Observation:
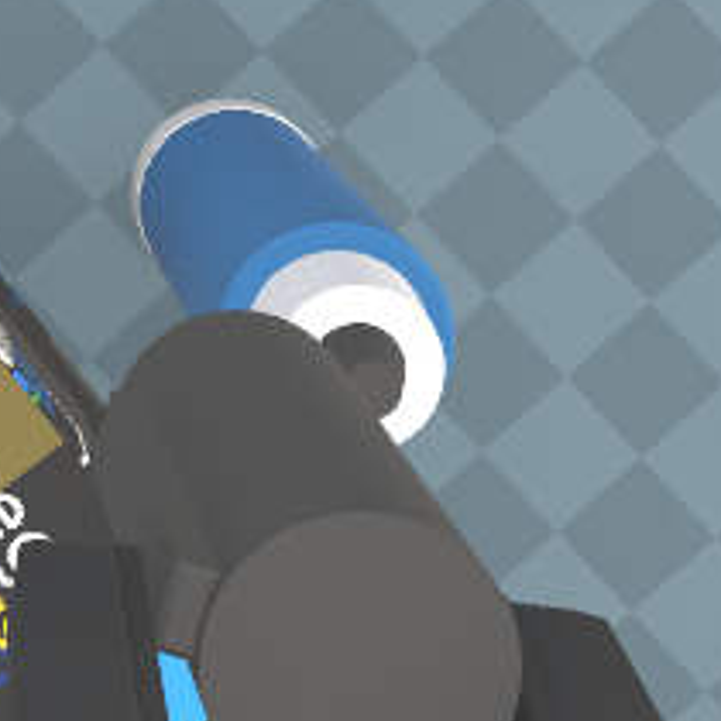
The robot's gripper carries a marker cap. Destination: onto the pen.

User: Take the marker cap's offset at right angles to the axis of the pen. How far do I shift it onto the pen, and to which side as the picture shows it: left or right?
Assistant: 10.7 mm to the right
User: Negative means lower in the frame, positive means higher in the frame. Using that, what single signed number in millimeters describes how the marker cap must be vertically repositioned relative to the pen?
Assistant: +2.0 mm
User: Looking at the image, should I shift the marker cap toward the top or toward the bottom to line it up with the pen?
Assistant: Shift it toward the top of the image.
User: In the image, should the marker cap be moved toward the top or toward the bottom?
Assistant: Top
